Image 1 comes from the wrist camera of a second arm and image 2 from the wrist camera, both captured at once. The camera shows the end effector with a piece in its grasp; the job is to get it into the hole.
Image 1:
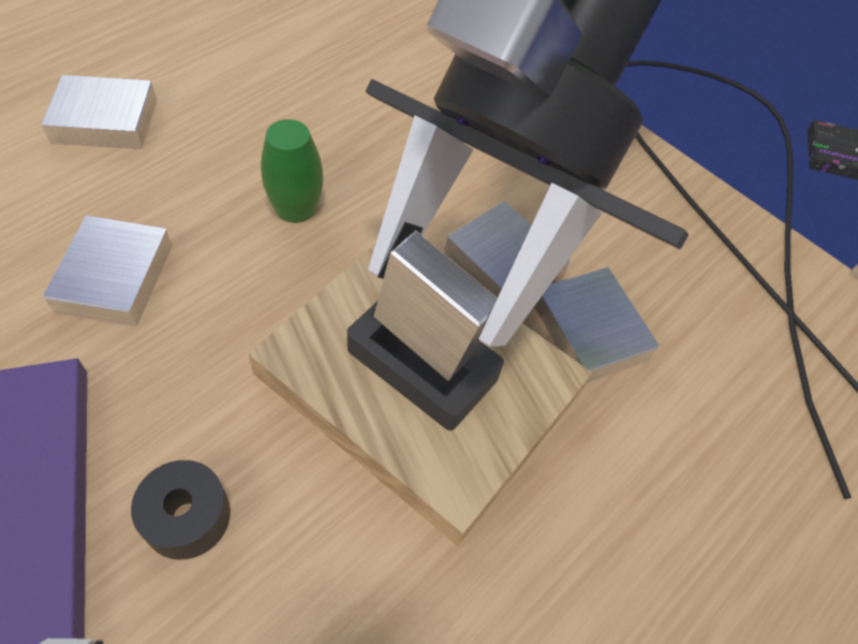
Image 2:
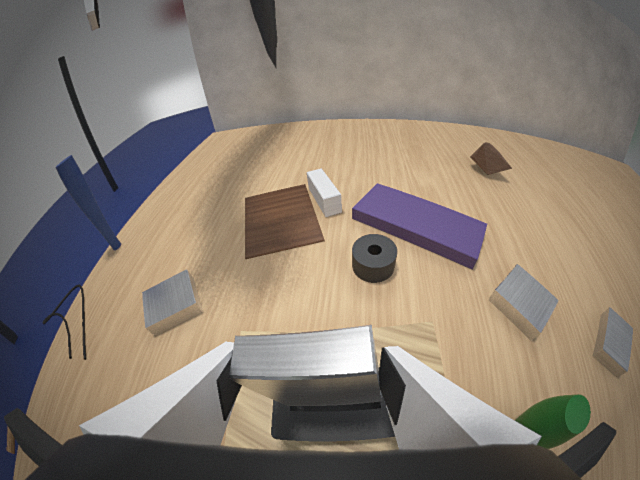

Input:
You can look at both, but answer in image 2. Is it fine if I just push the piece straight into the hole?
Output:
Not yet. Swing the piece's upper end 8 degrees to the right, pivoting on its leading end. Then slide it straight in.
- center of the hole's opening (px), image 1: (419, 354)
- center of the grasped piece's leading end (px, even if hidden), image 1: (421, 338)
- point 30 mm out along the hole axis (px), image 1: (424, 316)
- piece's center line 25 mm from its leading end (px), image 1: (432, 310)
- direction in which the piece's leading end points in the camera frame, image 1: [-0.19, 0.45, 0.87]
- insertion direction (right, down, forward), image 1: [-0.08, 0.53, 0.84]
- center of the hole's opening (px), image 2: (334, 395)
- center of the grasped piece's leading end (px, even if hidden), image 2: (333, 390)
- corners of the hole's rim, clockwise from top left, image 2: (291, 380), (378, 377), (381, 408), (289, 411)
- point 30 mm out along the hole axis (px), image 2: (331, 382)
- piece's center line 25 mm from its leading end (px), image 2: (319, 377)
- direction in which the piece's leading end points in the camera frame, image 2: [0.24, 0.69, 0.68]
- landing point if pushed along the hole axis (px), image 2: (334, 395)
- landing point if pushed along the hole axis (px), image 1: (419, 354)
